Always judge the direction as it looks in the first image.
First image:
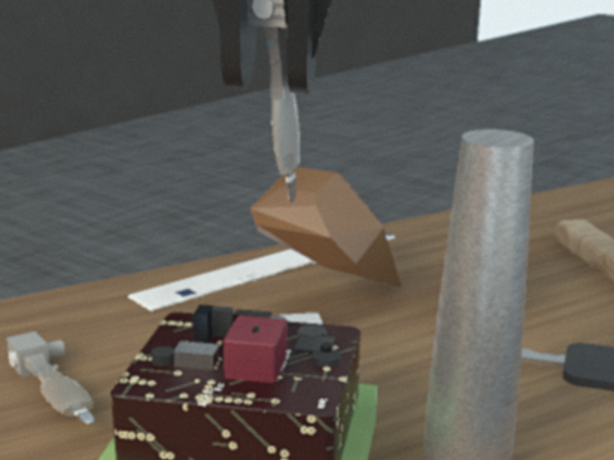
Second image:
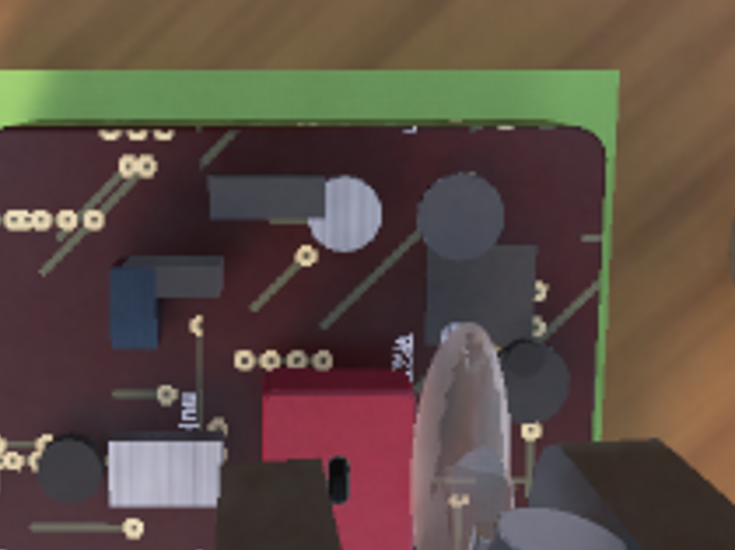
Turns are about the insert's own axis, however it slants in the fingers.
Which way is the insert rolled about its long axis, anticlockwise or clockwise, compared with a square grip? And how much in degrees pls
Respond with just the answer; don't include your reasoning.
clockwise, 15 degrees
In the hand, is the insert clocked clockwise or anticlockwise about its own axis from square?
clockwise
